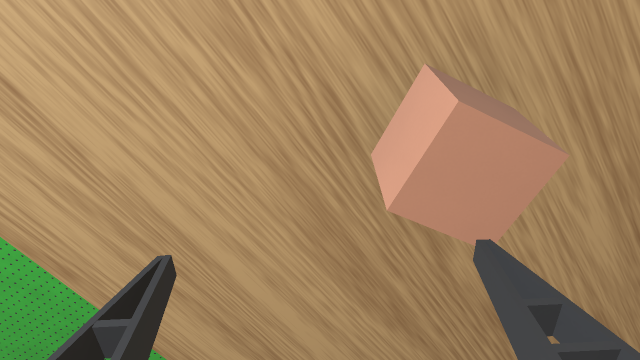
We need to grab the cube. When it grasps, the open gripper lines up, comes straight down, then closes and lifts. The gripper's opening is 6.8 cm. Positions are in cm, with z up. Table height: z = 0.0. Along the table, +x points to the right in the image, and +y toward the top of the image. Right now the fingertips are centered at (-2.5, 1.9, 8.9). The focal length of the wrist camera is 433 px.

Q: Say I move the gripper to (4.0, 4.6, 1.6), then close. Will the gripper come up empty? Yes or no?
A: Yes

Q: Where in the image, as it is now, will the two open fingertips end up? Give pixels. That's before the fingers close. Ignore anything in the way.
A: (408, 63) and (604, 53)

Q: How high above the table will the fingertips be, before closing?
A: 1.6 cm

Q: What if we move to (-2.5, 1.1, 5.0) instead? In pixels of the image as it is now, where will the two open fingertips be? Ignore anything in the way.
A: (214, 204) and (429, 193)

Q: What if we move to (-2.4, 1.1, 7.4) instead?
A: (200, 252) and (455, 239)

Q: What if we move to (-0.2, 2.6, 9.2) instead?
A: (276, 252) and (594, 236)
